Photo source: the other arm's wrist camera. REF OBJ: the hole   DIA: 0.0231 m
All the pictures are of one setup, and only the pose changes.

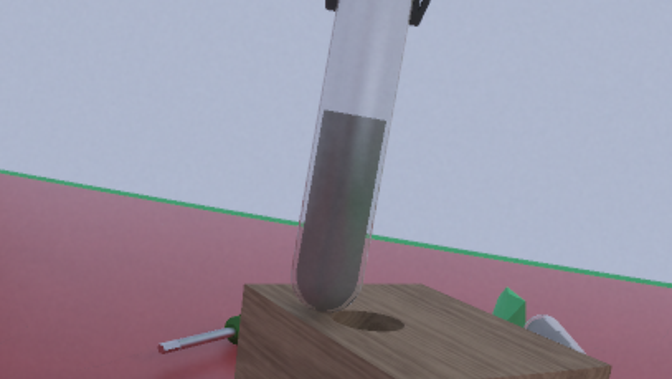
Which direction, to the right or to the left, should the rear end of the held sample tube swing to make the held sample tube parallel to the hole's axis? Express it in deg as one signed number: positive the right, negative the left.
-2.5
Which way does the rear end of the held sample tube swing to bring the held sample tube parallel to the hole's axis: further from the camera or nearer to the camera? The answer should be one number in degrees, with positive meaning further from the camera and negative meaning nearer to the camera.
-0.7
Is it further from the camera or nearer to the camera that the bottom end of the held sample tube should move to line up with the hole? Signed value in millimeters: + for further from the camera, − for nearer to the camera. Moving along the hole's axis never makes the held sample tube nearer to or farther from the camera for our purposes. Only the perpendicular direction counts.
2.5
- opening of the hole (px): [367, 320]
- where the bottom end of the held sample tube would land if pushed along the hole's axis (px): [320, 316]

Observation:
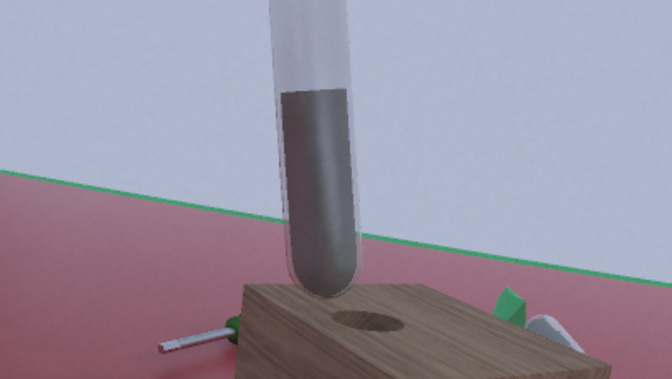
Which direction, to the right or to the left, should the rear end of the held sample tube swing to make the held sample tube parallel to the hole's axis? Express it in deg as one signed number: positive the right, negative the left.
11.0
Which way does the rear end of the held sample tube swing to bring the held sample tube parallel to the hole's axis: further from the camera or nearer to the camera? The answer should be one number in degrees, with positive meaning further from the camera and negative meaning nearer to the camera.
0.2
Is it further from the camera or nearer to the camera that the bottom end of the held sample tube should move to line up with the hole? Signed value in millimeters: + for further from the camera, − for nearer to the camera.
12.7
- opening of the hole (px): [367, 320]
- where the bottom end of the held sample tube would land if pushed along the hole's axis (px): [323, 325]

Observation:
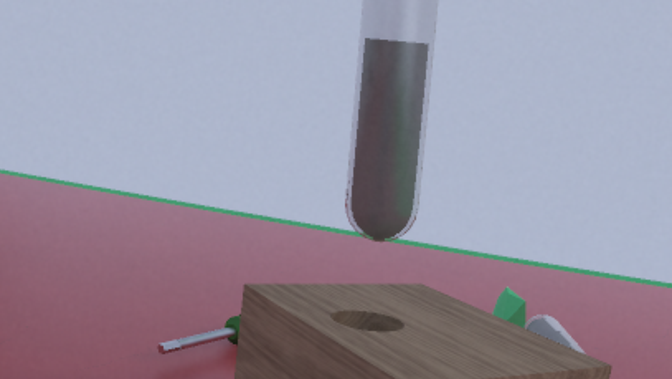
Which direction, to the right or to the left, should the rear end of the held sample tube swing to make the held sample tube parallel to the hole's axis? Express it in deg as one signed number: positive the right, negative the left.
2.3
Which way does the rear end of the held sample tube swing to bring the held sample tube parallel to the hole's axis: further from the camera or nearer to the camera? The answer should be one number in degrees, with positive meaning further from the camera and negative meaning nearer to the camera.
3.7
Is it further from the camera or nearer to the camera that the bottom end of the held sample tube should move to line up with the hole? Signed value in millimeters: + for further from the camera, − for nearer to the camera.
0.0
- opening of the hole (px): [367, 320]
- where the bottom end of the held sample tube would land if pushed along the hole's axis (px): [367, 320]

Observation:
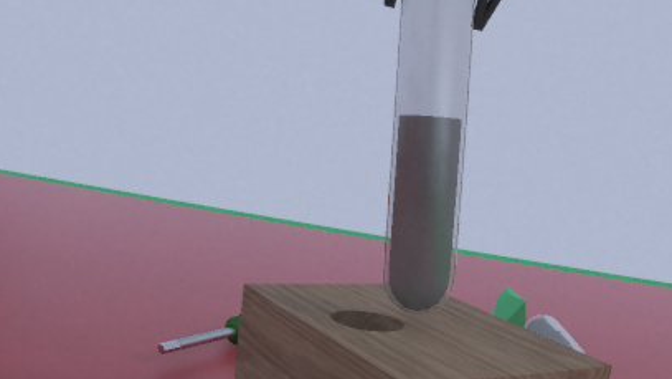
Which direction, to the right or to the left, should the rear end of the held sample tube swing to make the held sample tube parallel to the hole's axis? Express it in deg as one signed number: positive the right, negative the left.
3.8
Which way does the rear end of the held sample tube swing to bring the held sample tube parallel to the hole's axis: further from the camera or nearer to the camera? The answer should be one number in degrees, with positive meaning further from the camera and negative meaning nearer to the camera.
1.2
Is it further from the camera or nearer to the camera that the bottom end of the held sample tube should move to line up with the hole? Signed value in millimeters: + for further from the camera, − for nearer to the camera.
-2.4
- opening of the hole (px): [367, 320]
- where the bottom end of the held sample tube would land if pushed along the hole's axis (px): [414, 325]

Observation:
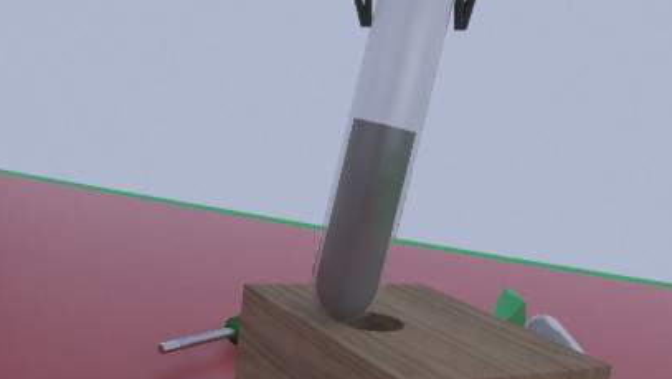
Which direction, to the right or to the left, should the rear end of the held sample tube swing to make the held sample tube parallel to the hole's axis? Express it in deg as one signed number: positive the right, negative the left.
-6.1
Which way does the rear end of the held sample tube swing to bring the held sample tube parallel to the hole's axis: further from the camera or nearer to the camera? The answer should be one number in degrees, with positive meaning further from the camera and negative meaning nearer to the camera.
-0.8
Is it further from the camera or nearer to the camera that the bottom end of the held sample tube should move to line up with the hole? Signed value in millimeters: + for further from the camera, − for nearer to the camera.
3.9
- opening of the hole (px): [367, 320]
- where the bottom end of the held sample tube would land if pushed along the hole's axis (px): [338, 319]

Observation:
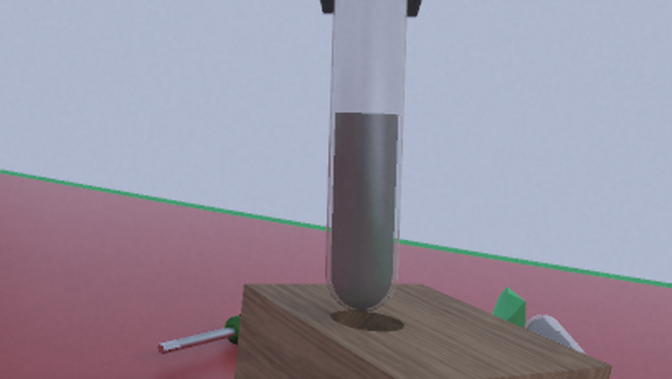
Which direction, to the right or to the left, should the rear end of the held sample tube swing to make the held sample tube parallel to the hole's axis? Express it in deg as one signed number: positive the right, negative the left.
5.7
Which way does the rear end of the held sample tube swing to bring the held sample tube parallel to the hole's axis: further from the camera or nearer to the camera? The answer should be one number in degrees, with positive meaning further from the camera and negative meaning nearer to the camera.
0.2
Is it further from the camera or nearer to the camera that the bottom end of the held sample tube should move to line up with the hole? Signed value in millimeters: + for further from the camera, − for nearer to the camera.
0.3
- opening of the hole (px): [367, 320]
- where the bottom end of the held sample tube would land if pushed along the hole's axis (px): [359, 319]

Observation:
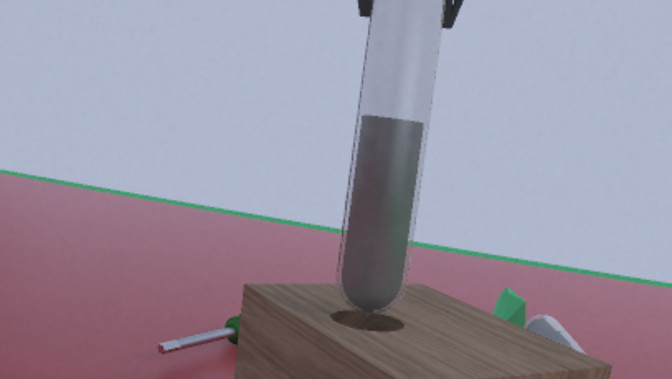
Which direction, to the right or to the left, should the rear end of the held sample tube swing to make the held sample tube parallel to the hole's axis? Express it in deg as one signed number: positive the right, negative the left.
0.0
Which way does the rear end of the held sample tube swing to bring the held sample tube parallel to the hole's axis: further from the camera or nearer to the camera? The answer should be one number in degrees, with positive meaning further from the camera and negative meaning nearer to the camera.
0.0
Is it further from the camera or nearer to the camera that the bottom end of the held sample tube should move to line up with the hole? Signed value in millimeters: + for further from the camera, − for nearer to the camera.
-2.7
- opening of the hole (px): [367, 320]
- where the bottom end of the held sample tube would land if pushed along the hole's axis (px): [366, 318]

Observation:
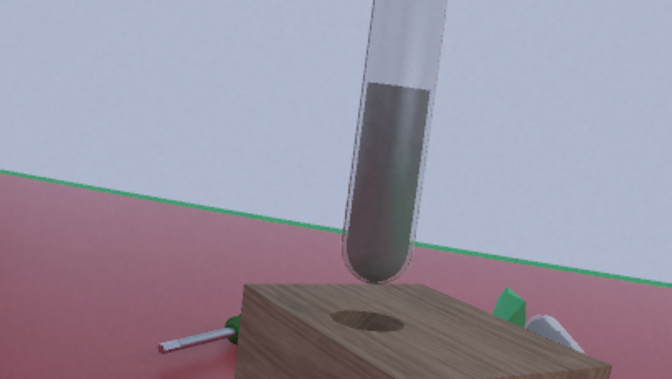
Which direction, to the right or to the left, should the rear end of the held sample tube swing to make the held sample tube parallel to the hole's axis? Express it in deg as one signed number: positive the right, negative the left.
0.0
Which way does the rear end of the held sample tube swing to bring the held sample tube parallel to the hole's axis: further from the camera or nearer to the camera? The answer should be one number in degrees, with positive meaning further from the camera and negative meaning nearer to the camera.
0.0
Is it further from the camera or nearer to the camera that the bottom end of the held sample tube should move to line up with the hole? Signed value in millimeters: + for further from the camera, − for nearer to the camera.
0.0
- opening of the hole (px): [367, 320]
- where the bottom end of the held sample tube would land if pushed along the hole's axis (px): [367, 320]
